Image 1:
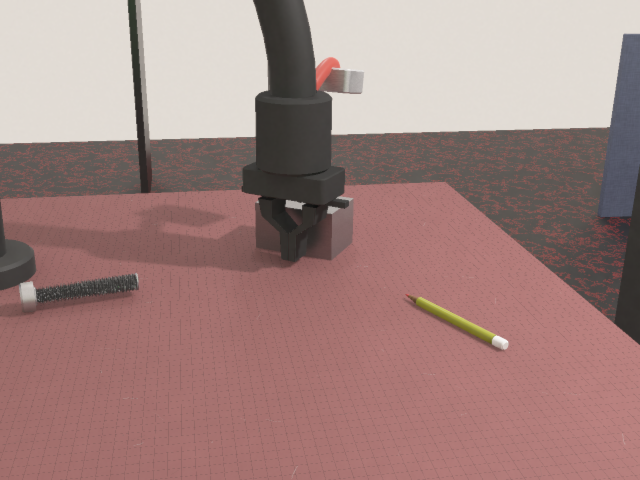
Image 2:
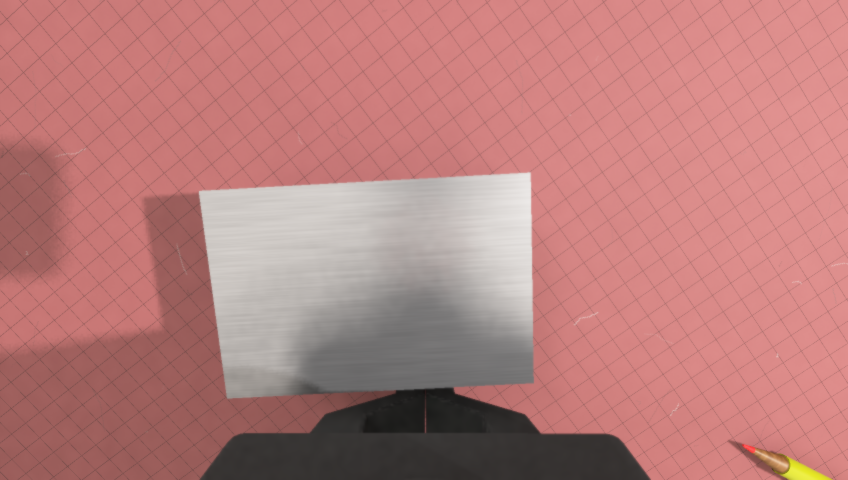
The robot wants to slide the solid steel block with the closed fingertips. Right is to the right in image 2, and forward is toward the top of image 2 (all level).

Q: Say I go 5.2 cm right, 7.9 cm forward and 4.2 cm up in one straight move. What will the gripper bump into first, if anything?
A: The solid steel block
